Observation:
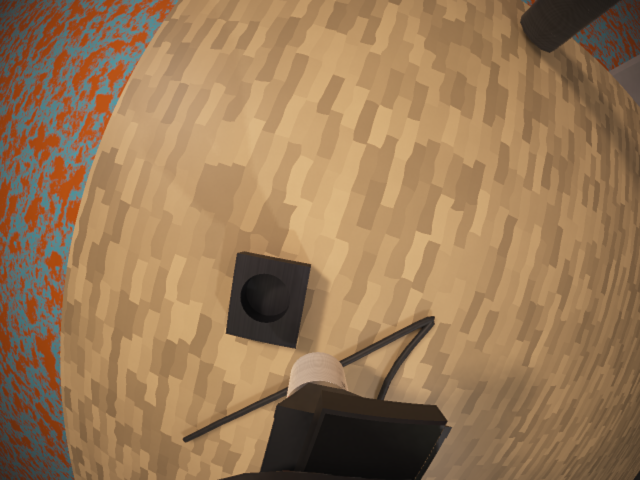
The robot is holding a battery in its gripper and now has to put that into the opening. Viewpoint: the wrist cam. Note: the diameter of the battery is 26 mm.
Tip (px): [317, 375]
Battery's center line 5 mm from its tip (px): [317, 380]
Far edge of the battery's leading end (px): [311, 396]
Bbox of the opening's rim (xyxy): [240, 273, 290, 322]
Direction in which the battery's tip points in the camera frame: [0.00, 0.01, 1.00]
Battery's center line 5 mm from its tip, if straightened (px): [317, 380]
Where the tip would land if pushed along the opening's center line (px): [317, 359]
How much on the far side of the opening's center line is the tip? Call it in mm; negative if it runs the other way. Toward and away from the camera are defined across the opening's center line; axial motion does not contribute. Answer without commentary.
27.0
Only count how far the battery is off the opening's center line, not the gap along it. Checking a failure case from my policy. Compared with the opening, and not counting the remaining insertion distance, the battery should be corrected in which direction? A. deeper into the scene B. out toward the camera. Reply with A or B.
B
